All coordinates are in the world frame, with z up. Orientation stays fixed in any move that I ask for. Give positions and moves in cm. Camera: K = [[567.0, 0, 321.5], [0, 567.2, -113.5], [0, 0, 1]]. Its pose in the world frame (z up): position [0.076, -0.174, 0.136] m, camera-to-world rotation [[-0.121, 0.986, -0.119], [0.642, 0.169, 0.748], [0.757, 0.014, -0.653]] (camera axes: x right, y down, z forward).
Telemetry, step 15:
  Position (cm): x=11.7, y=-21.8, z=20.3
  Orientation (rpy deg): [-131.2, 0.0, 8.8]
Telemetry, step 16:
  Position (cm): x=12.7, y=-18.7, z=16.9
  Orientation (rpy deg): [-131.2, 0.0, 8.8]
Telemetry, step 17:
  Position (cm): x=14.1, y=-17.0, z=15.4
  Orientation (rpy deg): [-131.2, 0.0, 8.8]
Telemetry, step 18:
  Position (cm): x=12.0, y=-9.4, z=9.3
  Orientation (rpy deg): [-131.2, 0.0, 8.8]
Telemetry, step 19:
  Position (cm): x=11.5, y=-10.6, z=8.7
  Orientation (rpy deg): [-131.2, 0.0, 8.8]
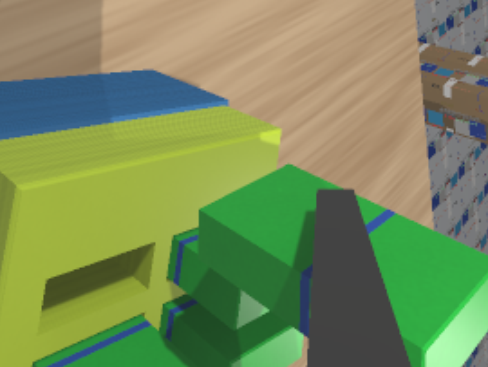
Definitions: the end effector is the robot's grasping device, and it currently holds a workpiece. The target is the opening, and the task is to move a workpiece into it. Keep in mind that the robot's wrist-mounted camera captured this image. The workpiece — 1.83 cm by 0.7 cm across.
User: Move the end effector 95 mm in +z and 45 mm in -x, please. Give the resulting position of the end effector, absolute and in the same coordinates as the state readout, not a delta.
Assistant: x=7.0, y=-10.6, z=18.2

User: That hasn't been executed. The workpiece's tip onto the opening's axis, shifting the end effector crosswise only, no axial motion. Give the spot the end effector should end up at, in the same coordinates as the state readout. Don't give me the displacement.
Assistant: x=13.3, y=-11.5, z=8.7
